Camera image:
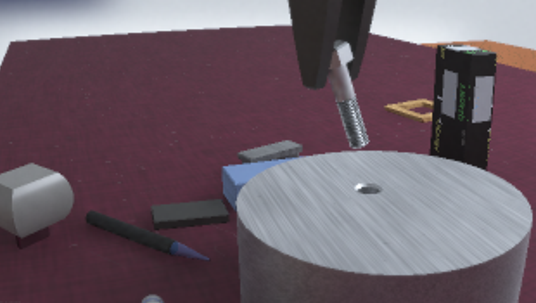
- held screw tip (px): x=359, y=144
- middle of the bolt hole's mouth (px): x=368, y=188
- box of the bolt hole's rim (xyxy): [356, 184, 379, 193]
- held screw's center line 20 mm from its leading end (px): x=345, y=97
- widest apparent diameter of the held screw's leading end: 20 px
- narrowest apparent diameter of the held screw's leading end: 8 px
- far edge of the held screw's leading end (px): x=359, y=139
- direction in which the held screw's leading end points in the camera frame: [0.29, 0.91, 0.29]

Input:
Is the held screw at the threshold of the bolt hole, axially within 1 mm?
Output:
no
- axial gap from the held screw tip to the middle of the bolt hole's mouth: 21 mm
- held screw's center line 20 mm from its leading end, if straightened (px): x=361, y=93
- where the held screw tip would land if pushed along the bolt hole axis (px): x=357, y=194

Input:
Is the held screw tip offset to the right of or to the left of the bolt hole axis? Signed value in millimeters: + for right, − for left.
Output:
-4

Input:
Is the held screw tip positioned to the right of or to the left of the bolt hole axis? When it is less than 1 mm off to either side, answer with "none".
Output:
left

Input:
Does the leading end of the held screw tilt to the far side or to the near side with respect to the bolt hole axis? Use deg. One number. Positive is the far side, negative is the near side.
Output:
7

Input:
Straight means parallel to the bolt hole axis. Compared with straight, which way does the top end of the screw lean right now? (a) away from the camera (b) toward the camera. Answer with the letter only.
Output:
b

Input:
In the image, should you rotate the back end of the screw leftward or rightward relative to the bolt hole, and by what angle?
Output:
Rightward, 17°

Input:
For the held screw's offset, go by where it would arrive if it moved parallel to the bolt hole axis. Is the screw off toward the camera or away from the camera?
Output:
toward the camera

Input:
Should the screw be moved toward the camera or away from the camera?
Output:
away from the camera
